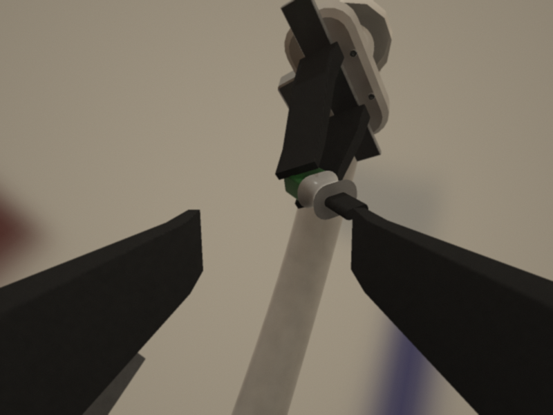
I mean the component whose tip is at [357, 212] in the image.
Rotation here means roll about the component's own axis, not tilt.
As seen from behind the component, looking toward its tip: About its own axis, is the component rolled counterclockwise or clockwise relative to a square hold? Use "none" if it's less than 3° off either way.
counterclockwise
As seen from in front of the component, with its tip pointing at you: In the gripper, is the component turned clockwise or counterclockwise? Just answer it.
clockwise
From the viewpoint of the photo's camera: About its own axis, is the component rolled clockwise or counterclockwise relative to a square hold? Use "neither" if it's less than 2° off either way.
clockwise
